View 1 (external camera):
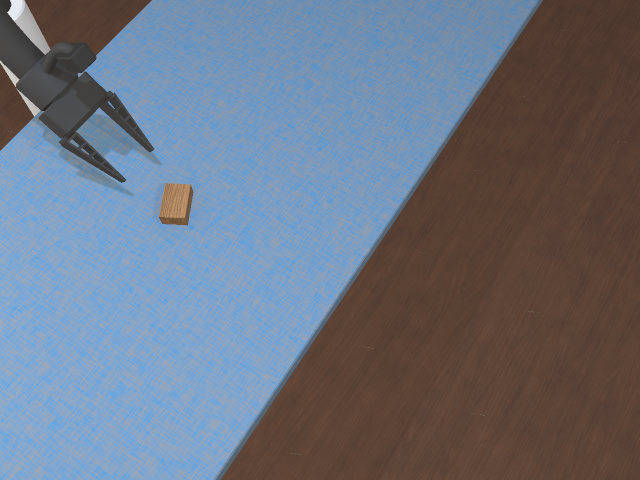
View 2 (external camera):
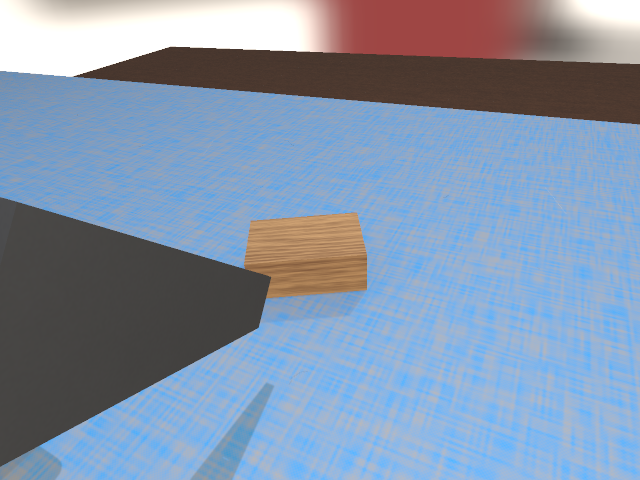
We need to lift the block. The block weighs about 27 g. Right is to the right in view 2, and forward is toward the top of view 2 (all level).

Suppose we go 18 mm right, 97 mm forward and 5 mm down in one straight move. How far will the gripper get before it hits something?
All the way
